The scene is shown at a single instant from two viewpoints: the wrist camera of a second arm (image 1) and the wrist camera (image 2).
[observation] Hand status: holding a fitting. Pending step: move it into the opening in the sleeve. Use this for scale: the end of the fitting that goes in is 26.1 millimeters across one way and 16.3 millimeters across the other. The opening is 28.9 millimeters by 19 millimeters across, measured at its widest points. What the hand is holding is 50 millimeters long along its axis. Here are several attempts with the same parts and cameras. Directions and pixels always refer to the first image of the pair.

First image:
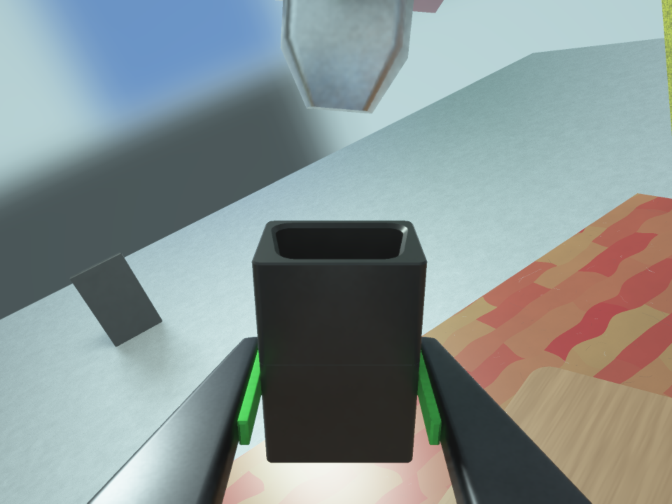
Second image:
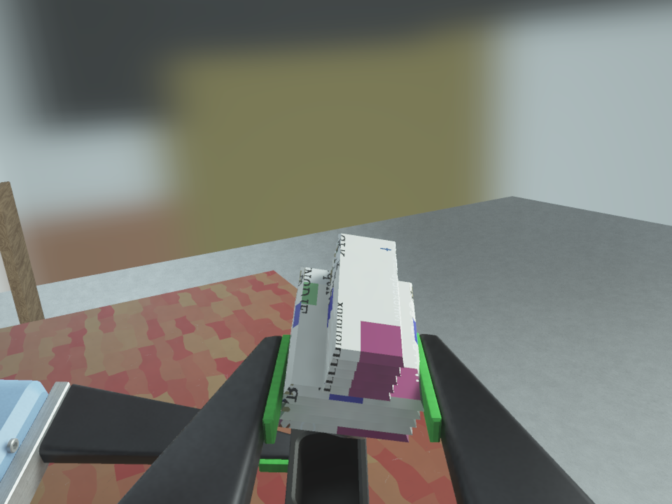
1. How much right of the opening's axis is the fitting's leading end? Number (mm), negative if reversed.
-0.1
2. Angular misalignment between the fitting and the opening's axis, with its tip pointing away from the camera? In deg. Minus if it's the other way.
-11
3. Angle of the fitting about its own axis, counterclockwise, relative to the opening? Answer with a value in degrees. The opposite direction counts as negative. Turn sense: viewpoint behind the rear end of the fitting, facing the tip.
-2
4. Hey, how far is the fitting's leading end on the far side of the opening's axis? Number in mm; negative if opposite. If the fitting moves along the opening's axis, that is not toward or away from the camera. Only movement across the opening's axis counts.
2.2

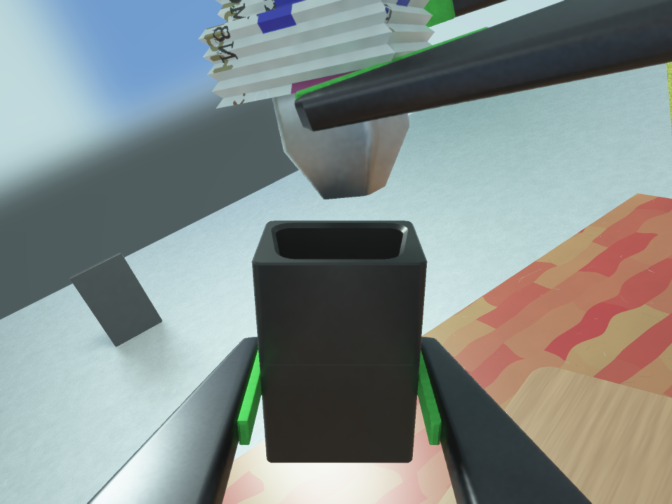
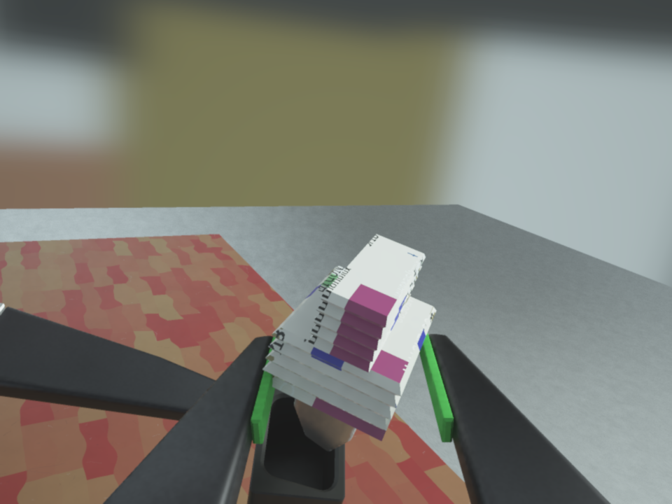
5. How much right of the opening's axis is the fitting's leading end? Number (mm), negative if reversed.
2.6
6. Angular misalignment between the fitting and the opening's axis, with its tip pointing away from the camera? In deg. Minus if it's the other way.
-5
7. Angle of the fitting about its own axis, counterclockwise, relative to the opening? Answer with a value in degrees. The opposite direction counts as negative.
-23
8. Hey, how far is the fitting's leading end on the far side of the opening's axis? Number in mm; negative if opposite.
5.2

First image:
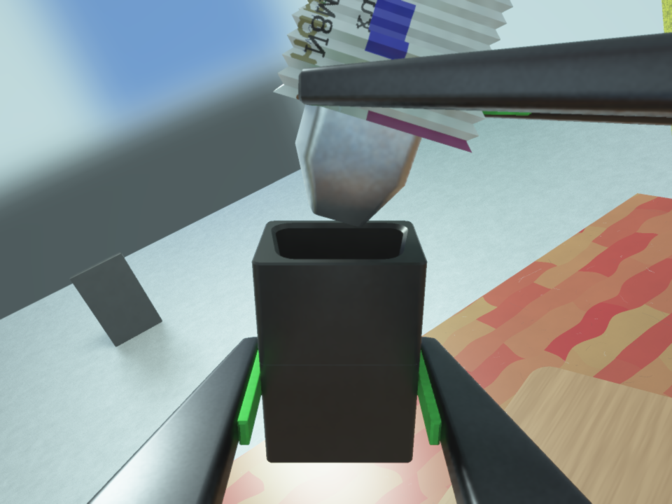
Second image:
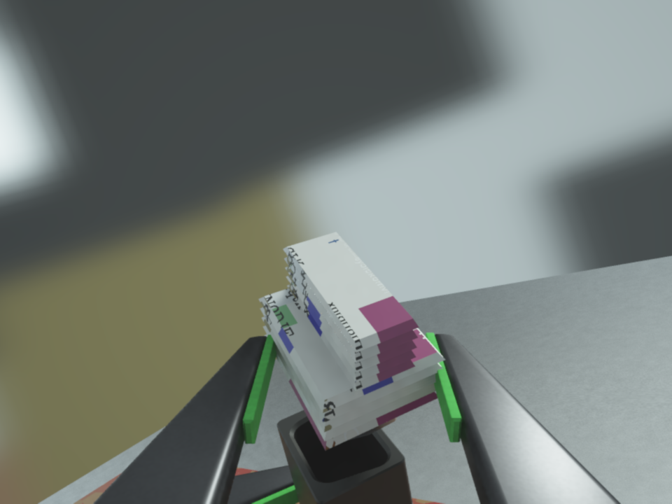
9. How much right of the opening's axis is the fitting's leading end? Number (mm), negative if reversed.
-0.4
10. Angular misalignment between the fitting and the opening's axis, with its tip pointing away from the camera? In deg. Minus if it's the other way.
-2
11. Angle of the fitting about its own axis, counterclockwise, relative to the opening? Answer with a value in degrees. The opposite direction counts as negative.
1
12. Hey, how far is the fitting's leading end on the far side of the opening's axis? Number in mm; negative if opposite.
4.5

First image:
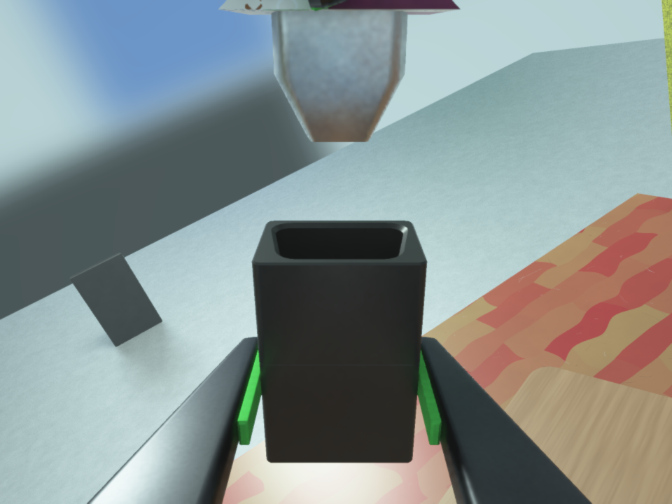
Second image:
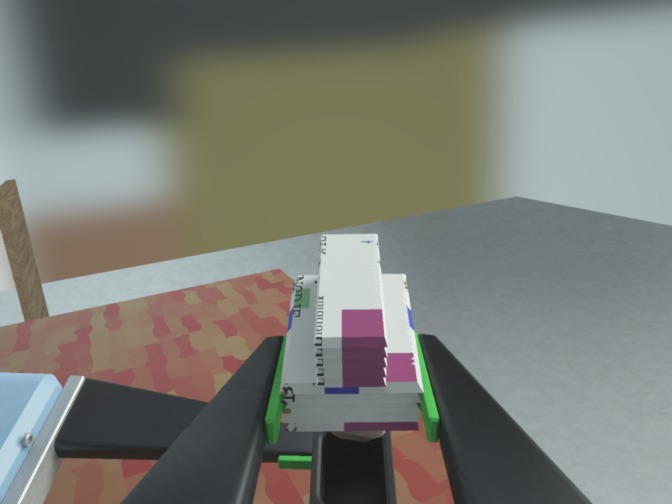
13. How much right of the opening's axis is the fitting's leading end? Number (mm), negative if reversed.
0.0
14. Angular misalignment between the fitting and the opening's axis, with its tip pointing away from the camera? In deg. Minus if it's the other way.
0
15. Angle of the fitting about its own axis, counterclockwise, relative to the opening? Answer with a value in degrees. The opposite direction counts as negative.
0
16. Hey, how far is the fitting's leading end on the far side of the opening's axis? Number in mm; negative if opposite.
0.0
